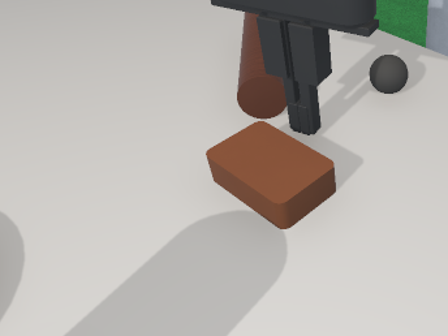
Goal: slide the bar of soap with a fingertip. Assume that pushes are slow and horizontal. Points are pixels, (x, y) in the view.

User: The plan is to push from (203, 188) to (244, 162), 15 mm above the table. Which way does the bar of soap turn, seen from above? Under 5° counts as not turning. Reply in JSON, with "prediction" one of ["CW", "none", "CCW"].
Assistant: {"prediction": "CW"}
